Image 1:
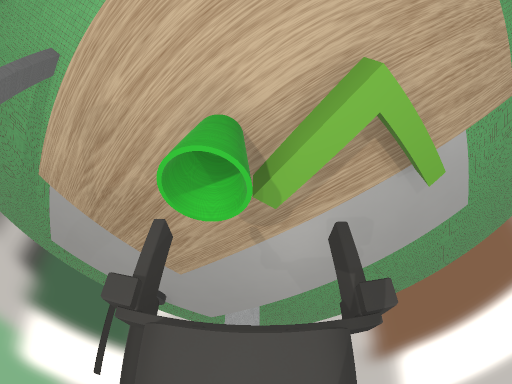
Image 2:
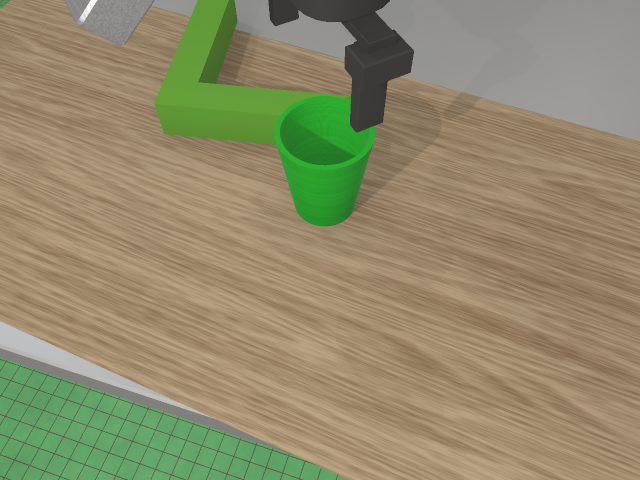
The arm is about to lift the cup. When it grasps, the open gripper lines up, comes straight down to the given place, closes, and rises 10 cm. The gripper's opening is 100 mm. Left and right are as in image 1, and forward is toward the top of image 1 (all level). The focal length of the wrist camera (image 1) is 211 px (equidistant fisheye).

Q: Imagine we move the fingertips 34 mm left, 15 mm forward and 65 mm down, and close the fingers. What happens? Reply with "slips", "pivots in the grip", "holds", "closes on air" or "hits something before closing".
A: holds
